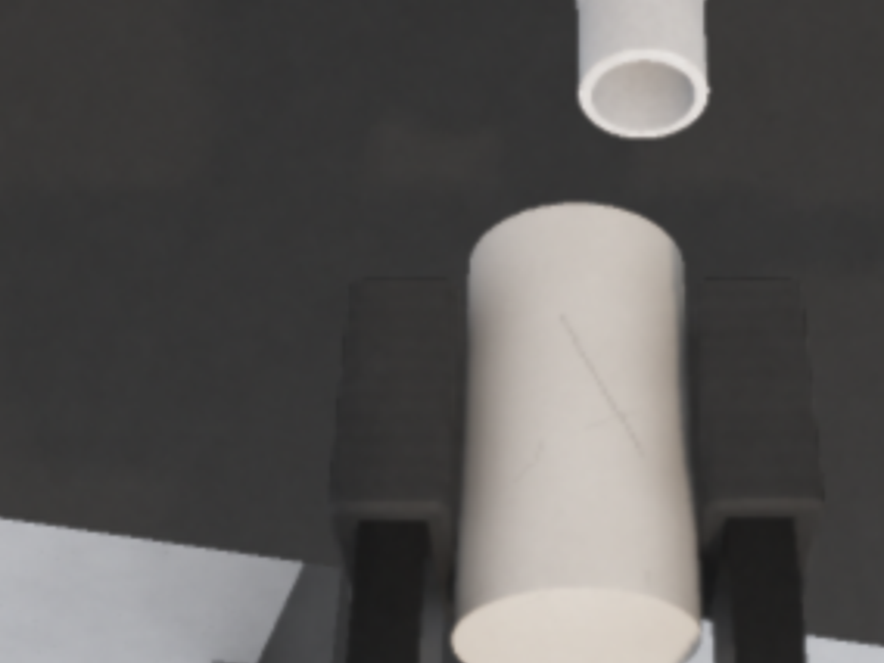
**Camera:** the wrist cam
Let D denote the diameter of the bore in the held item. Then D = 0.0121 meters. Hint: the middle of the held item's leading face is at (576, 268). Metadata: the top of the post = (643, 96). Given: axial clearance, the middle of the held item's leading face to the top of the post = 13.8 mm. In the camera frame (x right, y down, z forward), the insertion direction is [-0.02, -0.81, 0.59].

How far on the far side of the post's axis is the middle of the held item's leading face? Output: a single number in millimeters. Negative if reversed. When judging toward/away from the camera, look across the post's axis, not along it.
4.8

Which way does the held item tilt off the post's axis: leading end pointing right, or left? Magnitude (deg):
0.3° left

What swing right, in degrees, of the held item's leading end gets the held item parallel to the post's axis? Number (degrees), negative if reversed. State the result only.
0.3

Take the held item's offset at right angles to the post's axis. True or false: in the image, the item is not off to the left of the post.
False

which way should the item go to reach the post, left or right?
right

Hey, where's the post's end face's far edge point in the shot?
(643, 139)

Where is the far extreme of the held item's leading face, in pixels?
(579, 328)

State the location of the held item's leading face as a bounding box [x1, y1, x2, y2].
[470, 201, 682, 328]

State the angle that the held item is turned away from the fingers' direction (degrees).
0.0

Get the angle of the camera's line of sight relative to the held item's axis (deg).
53.2

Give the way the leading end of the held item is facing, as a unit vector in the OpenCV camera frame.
[-0.02, -0.81, 0.59]

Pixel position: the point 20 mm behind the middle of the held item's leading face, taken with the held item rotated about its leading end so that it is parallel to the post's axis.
(575, 492)

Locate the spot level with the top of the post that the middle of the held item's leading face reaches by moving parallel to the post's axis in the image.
(577, 136)
